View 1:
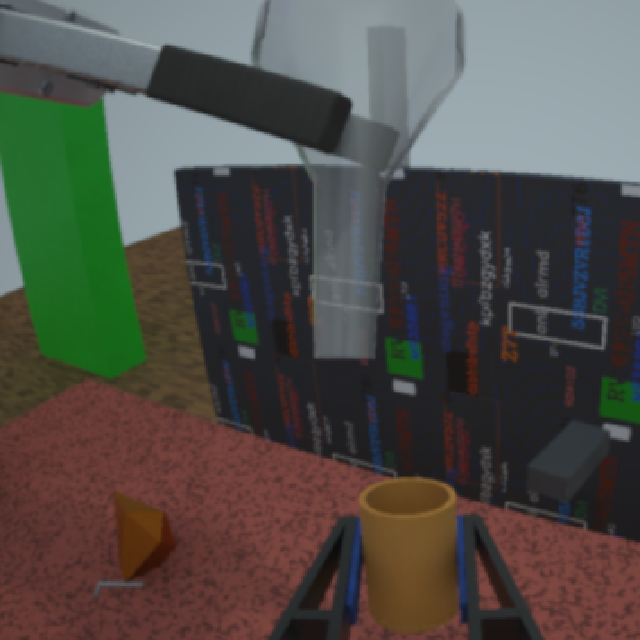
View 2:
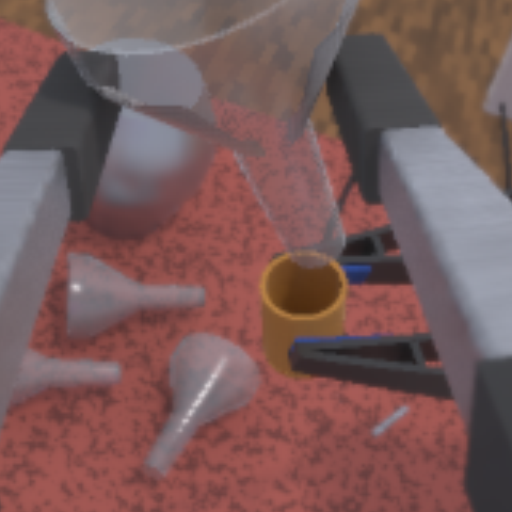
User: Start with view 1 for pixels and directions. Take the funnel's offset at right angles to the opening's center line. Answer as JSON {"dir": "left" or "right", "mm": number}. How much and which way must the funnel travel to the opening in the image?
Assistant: {"dir": "right", "mm": 11.0}
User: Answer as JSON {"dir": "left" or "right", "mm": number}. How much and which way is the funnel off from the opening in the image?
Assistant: {"dir": "left", "mm": 11.0}
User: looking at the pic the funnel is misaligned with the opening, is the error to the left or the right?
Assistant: to the left
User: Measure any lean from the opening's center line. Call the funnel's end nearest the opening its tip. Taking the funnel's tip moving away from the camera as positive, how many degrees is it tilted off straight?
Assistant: -14°
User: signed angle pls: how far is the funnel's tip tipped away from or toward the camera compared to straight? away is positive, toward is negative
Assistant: -14°
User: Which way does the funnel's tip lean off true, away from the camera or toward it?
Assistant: Toward
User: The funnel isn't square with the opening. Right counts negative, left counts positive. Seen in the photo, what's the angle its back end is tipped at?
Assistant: -3°
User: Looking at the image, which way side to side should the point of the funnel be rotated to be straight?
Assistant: Right
